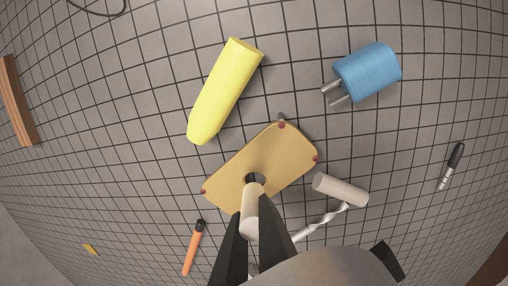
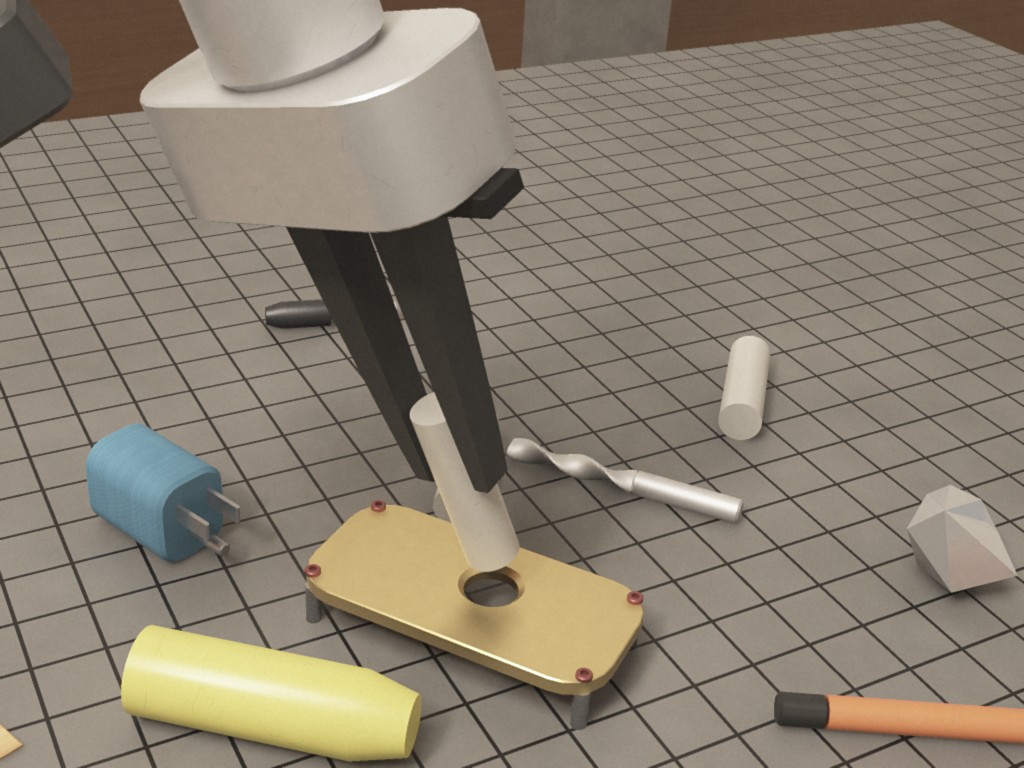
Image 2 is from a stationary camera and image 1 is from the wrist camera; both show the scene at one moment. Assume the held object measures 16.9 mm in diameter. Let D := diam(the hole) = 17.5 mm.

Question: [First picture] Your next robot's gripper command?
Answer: Swing the held object's back end 2° to the left and 19° further from the camera, pivoting on its tip. Then push it straight in.
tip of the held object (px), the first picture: [253, 192]
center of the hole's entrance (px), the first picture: [254, 182]
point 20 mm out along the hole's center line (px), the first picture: [253, 198]
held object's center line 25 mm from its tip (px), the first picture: [253, 205]
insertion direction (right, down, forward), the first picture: [0.07, -0.49, 0.87]
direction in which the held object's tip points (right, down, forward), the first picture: [0.00, -0.18, 0.98]
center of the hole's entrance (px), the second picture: [491, 584]
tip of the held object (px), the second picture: [493, 552]
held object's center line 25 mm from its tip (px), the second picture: [469, 490]
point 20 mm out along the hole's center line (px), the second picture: [494, 533]
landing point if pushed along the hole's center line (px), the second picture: [490, 585]
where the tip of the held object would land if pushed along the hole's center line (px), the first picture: [254, 181]
